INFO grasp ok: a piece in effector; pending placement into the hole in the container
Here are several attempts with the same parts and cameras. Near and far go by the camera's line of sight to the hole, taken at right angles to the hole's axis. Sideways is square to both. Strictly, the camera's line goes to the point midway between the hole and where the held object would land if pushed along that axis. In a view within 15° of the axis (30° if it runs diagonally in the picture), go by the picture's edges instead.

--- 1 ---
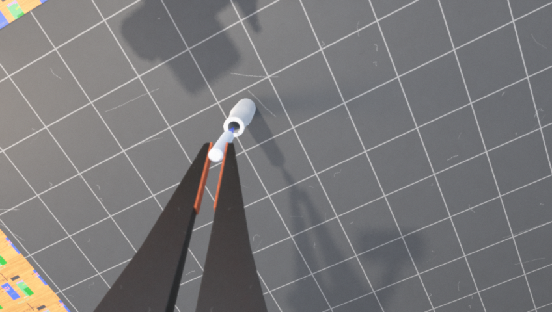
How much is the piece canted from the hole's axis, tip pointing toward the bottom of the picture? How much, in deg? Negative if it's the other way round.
0
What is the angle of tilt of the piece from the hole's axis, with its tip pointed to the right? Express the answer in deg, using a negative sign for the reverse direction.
0

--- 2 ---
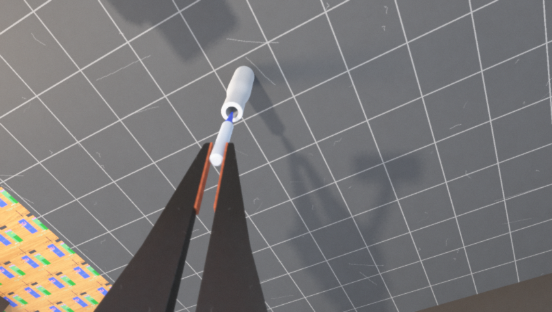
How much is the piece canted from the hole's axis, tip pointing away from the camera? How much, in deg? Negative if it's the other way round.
0
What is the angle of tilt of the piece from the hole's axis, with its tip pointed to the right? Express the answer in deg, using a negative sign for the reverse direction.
0

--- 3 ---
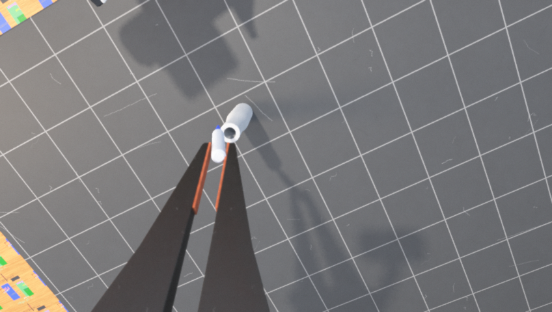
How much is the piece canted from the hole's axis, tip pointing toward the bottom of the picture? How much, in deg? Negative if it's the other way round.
-2
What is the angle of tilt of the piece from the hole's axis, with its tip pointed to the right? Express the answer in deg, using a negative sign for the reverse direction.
-10

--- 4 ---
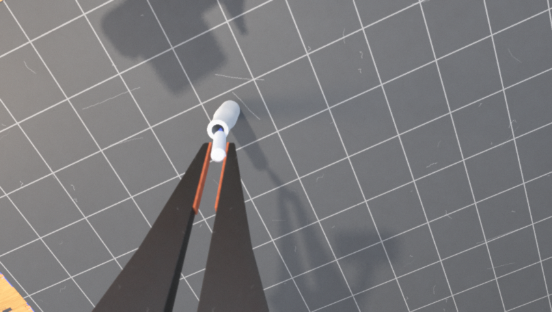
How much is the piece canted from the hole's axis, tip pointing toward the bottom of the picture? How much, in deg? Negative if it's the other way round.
0
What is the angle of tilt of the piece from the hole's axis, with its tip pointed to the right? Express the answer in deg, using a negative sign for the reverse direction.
-6

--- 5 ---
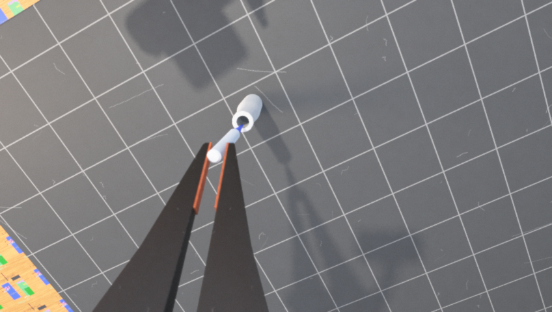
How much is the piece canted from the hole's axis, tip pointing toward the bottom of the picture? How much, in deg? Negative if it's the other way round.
-2
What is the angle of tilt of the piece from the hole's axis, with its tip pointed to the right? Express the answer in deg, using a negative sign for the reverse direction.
7
